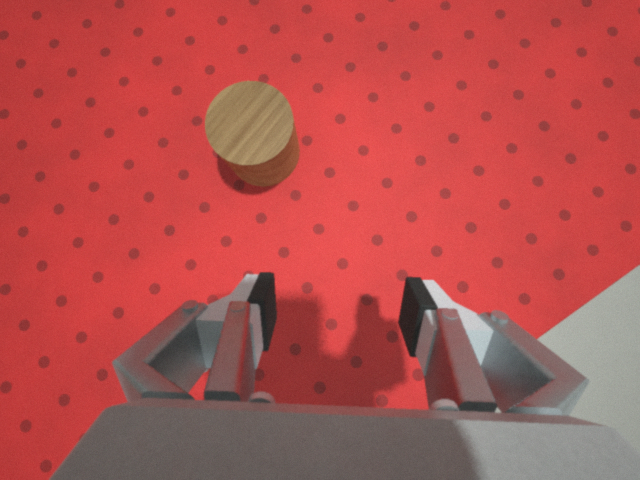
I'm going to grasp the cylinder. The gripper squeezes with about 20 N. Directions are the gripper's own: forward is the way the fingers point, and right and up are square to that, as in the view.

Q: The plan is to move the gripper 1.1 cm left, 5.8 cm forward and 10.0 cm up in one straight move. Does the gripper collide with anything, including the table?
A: No

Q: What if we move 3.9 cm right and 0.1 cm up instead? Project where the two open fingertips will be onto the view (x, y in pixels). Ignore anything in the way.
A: (372, 297) and (499, 301)

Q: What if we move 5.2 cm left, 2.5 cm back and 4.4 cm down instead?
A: (139, 422) and (268, 428)

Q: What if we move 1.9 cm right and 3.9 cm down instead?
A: (319, 366) and (429, 371)
